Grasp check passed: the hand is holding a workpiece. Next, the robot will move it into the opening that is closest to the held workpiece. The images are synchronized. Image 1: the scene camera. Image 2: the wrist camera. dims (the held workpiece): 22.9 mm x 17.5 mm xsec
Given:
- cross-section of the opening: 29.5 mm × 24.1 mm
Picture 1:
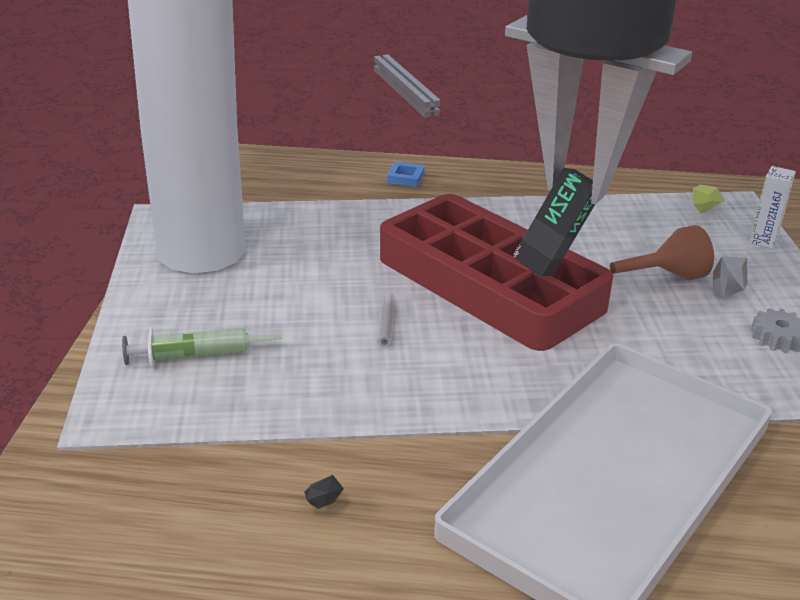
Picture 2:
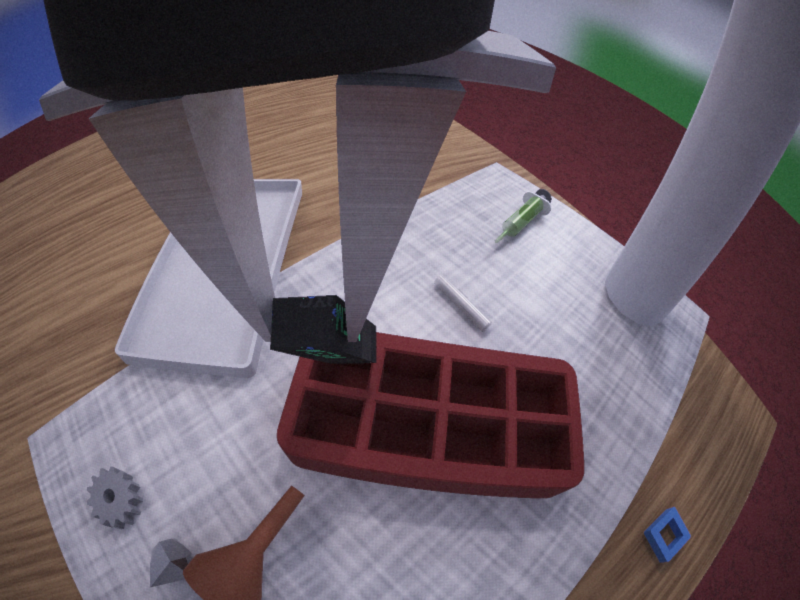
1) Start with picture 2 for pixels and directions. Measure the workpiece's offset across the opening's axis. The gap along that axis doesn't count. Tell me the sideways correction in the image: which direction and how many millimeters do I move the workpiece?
Left, 6 mm

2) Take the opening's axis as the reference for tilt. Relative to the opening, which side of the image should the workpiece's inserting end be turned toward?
Left

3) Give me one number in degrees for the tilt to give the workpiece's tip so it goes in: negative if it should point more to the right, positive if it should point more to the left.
+16.0°

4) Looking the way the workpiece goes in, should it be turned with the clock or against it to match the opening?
With it

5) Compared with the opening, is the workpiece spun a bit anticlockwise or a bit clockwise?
anticlockwise

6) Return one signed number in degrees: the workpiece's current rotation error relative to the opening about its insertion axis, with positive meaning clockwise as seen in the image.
-7.5

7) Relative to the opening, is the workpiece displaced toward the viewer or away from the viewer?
Away from the viewer

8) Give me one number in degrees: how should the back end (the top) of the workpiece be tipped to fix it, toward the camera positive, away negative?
-23.7°
